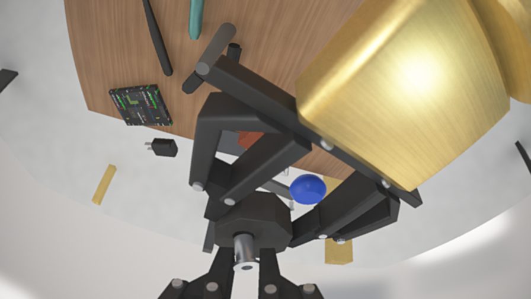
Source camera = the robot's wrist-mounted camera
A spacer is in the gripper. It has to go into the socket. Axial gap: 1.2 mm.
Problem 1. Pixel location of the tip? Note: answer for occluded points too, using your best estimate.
(243, 239)
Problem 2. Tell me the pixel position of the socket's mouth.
(244, 237)
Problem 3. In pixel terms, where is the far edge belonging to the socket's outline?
(243, 242)
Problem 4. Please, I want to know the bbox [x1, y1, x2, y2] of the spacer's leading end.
[233, 234, 252, 243]
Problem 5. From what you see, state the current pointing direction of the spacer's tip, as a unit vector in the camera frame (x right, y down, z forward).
[-0.17, -0.60, 0.78]
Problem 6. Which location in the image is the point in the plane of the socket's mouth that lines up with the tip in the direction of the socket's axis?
(243, 237)
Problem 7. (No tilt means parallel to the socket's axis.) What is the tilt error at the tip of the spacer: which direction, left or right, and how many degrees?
Left, 9°
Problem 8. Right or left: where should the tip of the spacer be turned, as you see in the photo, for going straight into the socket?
right
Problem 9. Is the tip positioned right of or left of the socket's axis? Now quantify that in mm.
0.3 mm left
